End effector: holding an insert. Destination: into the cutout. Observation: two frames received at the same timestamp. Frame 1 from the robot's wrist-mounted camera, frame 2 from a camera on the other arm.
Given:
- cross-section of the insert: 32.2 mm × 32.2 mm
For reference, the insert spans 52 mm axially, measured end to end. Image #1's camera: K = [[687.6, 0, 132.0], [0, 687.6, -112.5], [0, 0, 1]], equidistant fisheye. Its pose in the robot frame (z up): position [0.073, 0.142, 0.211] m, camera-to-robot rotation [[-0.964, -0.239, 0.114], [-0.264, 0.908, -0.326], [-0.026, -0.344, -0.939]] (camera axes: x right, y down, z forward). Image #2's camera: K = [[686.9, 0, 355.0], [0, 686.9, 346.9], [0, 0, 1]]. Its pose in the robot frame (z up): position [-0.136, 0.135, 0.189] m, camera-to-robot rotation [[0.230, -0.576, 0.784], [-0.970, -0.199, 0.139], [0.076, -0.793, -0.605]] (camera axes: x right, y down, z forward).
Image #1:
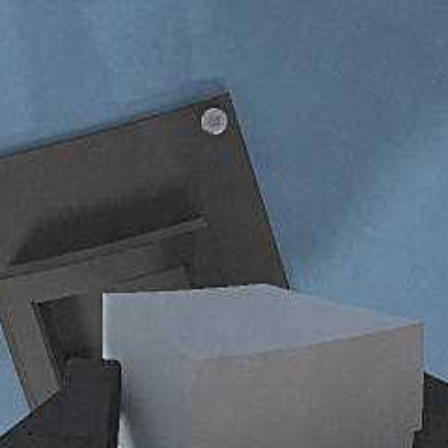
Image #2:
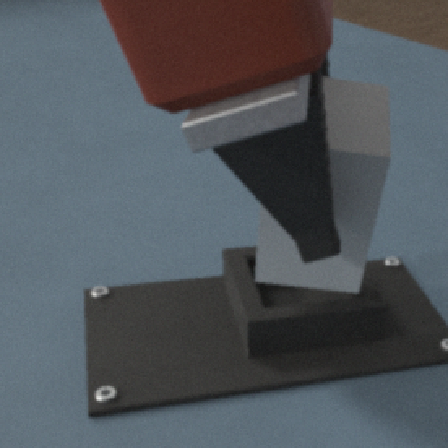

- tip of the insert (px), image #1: [186, 367]
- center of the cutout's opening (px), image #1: [131, 354]
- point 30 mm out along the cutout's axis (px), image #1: [126, 405]
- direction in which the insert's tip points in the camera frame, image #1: [-0.24, 0.40, 0.88]
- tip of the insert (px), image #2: [309, 250]
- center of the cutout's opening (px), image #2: [301, 275]
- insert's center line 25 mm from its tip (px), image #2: [318, 190]
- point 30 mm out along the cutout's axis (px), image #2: [304, 196]
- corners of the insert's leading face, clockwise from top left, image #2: [264, 211], [358, 222], [358, 293], [255, 281]
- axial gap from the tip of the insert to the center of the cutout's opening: 1.62 cm
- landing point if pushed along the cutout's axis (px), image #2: [308, 292]
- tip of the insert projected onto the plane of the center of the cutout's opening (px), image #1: [182, 343]
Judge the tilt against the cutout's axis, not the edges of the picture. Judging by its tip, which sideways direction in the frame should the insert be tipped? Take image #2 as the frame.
Right
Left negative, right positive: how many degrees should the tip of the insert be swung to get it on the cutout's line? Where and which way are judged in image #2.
4°
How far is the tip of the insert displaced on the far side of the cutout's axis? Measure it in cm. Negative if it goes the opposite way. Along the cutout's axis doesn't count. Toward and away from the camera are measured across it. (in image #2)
-1.09
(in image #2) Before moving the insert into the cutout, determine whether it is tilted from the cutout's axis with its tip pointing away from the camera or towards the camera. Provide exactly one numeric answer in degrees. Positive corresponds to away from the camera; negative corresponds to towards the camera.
+15
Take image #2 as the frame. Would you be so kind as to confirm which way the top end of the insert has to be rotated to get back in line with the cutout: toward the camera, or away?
Away
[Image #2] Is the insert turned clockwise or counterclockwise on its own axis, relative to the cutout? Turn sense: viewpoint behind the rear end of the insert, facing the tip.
clockwise
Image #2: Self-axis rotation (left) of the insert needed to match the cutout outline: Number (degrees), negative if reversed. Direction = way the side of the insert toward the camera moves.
-17
